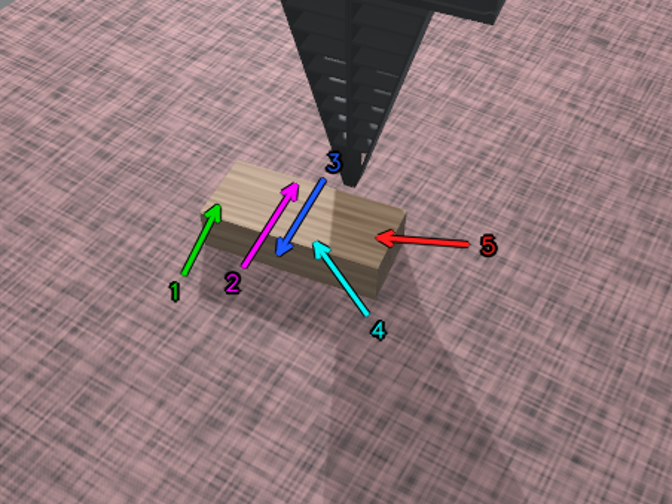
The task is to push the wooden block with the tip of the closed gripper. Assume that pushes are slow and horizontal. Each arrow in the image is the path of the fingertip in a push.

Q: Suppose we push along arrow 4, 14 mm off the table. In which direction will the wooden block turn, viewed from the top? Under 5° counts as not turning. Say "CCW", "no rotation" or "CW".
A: CCW
